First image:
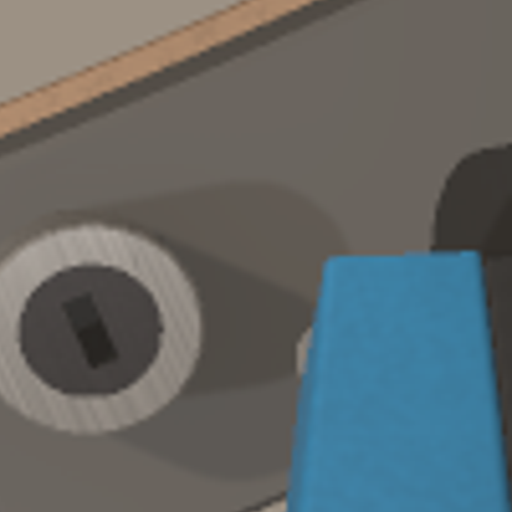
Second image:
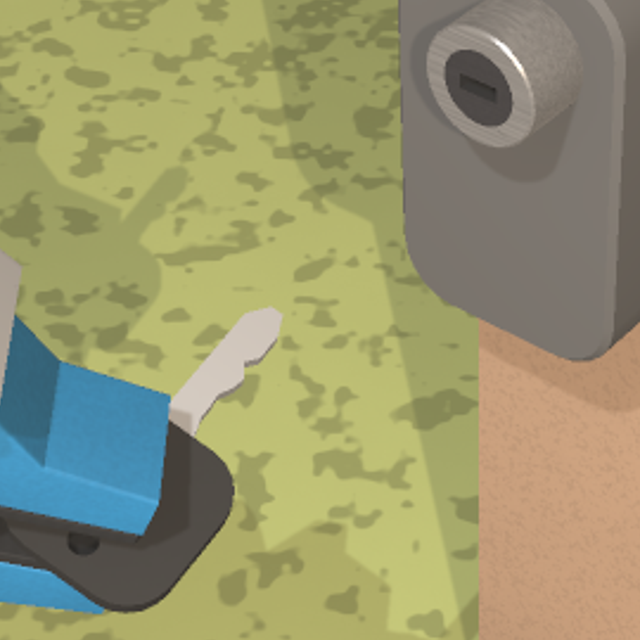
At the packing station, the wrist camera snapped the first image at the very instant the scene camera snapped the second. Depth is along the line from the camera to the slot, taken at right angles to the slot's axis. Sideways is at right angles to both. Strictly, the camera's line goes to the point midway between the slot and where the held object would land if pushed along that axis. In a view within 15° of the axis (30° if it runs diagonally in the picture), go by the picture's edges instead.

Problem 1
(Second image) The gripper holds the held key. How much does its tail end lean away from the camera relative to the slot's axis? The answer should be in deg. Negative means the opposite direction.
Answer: 10.7

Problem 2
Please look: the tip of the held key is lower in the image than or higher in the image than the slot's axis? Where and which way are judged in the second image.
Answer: Lower

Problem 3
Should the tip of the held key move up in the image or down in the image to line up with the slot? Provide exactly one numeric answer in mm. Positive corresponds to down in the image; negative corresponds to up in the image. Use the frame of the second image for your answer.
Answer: -8

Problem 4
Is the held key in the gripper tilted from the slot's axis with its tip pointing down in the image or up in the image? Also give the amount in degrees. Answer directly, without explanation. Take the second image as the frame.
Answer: 12.2° up

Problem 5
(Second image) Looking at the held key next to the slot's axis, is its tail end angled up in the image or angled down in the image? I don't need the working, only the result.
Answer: Down

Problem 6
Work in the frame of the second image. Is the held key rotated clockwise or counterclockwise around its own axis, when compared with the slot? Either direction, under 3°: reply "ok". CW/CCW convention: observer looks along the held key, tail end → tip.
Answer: Clockwise

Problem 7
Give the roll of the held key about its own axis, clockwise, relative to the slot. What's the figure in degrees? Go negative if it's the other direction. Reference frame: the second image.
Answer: 24.1

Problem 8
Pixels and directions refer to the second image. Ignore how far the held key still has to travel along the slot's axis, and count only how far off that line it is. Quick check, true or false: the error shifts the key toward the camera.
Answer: False

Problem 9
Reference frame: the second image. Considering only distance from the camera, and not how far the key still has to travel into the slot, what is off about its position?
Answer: It is too far from the camera
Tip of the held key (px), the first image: (312, 356)
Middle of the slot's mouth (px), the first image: (90, 331)
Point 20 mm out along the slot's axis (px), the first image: (109, 372)
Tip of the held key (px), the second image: (276, 313)
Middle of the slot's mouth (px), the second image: (478, 88)
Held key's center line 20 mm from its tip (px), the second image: (183, 424)
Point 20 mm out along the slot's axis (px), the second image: (388, 153)
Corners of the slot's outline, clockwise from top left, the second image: (459, 72), (496, 88), (496, 104), (460, 87)
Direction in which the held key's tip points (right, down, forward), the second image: [0.52, -0.72, 0.47]
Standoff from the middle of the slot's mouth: 44 mm
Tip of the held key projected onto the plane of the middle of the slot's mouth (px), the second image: (479, 160)
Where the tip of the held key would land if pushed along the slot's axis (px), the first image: (225, 271)

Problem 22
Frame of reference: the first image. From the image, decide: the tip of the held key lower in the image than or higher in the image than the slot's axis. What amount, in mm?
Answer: 5 mm higher

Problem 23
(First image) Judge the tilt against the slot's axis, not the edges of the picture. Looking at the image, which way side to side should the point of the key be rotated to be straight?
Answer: Right

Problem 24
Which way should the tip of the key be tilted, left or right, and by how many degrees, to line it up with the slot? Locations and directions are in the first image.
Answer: Right, 13.8 degrees
